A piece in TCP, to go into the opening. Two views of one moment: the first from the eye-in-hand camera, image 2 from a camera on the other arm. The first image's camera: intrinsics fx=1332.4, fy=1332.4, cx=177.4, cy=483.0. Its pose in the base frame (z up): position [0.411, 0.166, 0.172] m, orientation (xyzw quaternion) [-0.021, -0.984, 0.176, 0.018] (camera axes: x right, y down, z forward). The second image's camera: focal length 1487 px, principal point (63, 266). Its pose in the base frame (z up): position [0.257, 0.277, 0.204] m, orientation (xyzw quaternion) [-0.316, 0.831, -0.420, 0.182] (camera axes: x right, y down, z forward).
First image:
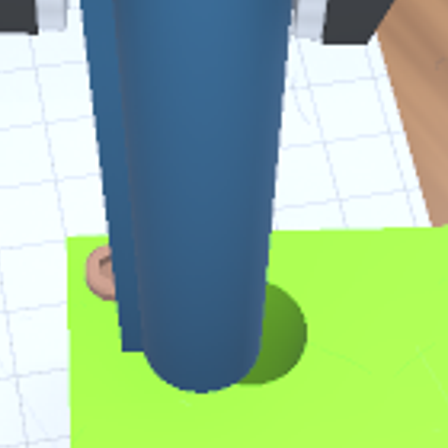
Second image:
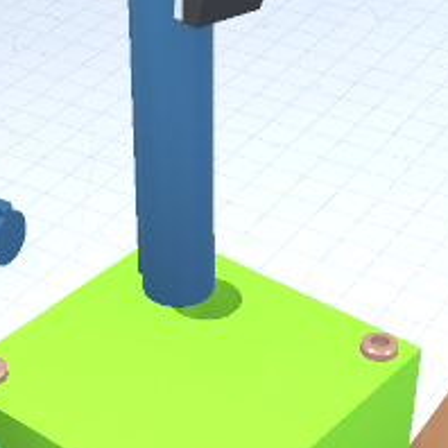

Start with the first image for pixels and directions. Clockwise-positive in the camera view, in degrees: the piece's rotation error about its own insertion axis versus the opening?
4°
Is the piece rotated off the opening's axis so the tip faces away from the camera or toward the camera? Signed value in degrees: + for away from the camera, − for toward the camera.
0
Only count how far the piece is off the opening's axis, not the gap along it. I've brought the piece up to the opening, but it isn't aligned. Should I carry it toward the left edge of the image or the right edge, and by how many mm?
The right edge, 5 mm
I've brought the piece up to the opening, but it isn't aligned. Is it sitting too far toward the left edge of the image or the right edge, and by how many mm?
The left edge, 5 mm
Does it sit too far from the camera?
No.
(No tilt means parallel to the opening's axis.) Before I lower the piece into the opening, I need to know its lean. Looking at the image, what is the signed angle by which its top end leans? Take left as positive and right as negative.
3°
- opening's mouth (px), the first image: (247, 331)
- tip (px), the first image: (201, 340)
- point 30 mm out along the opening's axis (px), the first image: (272, 187)
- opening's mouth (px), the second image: (205, 298)
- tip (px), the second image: (178, 287)
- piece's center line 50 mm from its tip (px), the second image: (173, 48)
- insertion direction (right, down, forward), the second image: [0.04, 0.81, 0.58]
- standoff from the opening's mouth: 0.1 cm
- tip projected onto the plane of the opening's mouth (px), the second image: (178, 290)
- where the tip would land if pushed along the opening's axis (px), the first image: (201, 342)
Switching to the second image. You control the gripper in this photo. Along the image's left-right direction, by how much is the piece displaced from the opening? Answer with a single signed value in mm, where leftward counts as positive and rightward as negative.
+5 mm
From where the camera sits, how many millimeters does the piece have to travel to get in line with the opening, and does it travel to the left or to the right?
5 mm, to the right
